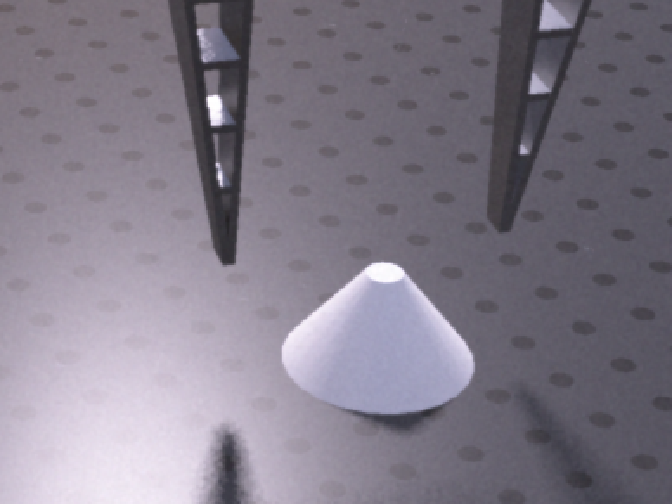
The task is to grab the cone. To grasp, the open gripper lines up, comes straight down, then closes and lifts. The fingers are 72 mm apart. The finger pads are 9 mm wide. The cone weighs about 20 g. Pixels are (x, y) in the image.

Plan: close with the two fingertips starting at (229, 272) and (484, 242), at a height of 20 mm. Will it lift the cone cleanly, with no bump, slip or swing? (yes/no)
no
